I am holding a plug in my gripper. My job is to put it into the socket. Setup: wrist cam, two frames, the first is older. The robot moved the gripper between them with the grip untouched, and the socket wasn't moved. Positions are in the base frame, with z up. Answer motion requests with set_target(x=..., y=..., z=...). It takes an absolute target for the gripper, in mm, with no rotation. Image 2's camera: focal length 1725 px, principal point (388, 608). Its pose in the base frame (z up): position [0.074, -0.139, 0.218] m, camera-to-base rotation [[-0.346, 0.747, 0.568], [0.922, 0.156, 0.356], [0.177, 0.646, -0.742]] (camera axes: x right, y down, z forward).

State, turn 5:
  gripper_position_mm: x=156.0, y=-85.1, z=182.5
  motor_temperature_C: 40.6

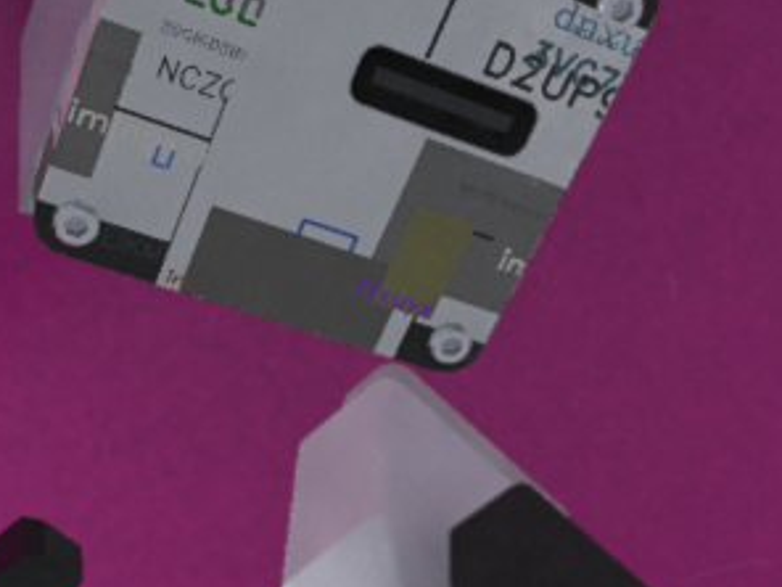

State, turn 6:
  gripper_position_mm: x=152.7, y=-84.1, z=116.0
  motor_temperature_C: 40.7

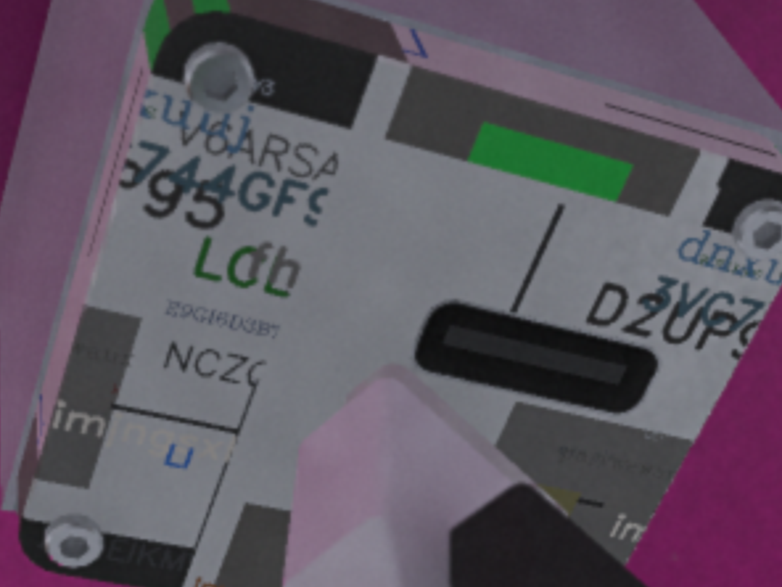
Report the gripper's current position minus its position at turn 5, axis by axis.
x=-3.3, y=1.0, z=-66.5

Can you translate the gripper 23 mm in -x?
set_target(x=129.7, y=-84.1, z=116.0)

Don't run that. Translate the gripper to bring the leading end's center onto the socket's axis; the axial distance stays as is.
set_target(x=149.6, y=-72.7, z=116.0)
